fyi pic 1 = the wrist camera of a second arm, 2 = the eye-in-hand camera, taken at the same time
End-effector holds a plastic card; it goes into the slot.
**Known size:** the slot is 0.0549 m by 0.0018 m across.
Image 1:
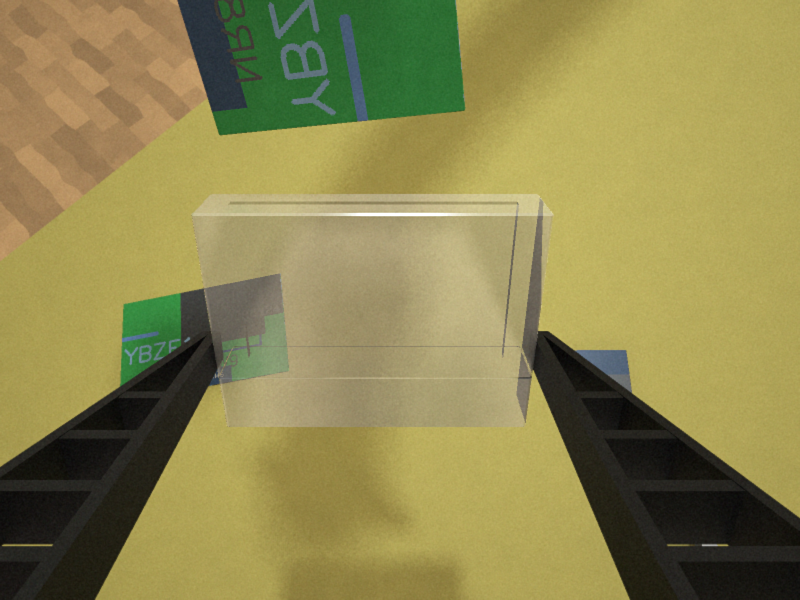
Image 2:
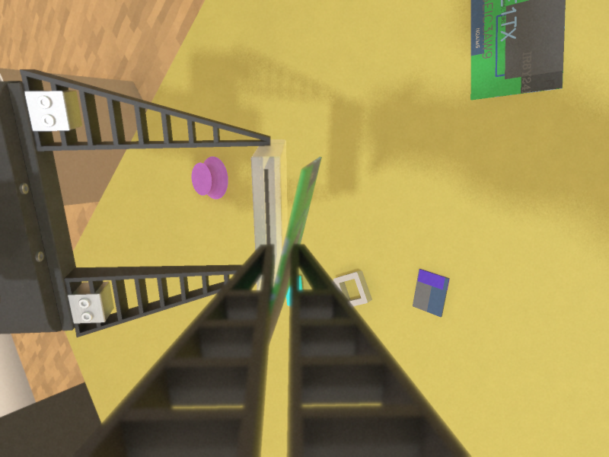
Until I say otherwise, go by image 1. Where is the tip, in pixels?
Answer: (335, 123)
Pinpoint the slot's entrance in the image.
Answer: (373, 203)
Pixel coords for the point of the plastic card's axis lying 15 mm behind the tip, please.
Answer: (319, 45)
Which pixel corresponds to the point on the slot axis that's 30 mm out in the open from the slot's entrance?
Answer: (370, 28)
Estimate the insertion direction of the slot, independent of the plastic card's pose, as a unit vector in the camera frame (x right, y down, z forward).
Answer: [0.00, 0.89, 0.45]
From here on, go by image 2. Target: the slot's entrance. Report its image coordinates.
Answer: (268, 229)
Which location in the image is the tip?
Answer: (305, 220)
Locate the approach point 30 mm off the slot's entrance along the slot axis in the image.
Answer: (261, 255)
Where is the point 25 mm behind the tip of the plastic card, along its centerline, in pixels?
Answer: (299, 232)
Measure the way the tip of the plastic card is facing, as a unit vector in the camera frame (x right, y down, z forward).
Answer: [0.09, -0.19, 0.98]
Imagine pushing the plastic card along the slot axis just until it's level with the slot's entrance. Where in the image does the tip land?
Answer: (305, 211)
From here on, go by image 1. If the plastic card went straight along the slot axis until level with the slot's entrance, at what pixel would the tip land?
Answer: (337, 179)
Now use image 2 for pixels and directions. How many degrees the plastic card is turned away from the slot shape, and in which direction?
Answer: 13.3° clockwise
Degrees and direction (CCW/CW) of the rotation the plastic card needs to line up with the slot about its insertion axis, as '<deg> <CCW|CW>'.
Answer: 13.3 CCW
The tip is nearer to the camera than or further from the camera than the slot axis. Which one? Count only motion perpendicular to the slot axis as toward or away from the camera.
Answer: nearer
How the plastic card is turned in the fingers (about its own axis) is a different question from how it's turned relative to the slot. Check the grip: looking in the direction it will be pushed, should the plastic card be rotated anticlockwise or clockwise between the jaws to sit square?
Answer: It should be rotated anticlockwise between the jaws.
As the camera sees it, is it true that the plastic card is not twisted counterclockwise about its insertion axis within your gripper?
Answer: Yes
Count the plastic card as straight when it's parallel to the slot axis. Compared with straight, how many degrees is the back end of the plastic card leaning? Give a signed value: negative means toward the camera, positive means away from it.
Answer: -8.1°
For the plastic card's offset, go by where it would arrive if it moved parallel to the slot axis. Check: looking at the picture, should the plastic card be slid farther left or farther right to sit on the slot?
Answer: Farther left
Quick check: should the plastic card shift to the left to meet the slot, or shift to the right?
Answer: It should shift to the left.
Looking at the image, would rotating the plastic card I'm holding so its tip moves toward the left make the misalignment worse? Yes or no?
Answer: No
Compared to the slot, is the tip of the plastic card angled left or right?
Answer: Right.
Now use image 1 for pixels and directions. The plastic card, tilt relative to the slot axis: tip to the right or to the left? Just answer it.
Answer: right
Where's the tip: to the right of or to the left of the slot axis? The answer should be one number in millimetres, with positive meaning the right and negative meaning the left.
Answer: -7.1
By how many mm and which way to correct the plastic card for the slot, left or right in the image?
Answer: 7.1 mm right
